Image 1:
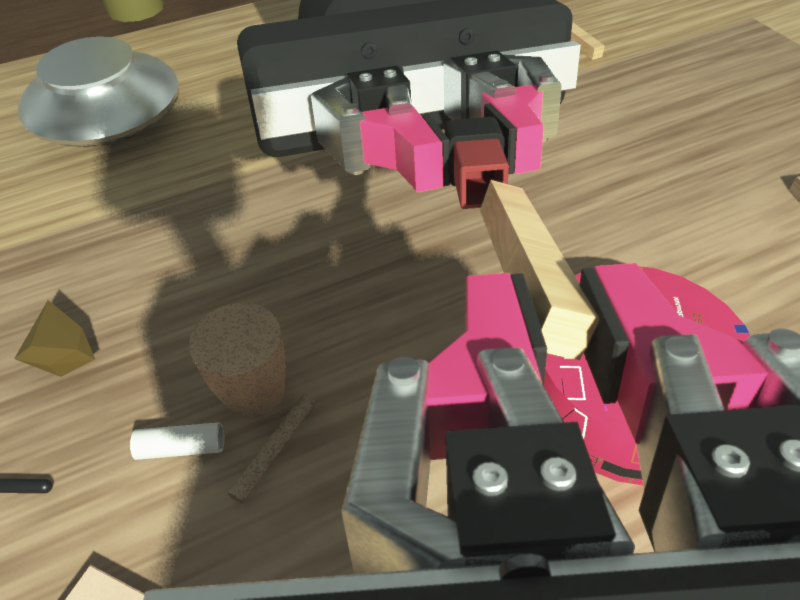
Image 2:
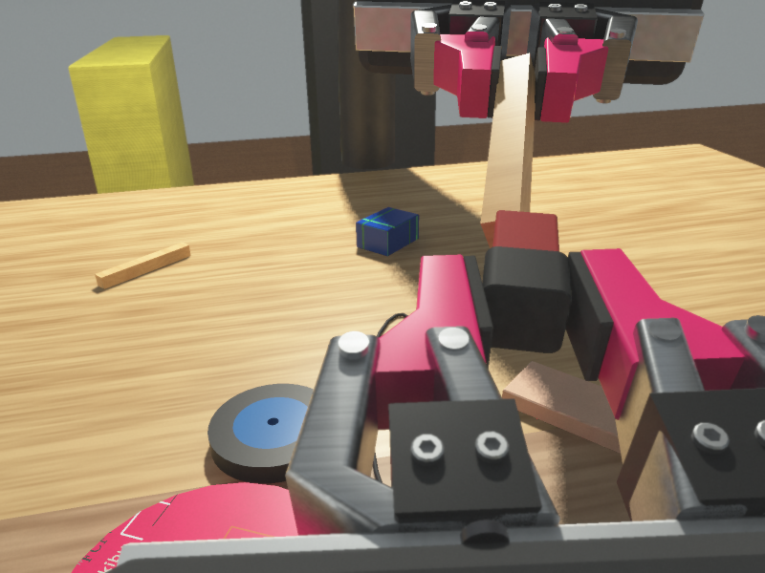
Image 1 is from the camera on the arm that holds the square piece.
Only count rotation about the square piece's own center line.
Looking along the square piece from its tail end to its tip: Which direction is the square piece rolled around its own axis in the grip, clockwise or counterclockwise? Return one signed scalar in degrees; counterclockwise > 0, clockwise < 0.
-19
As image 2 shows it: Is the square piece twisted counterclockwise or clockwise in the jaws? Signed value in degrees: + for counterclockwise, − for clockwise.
+19
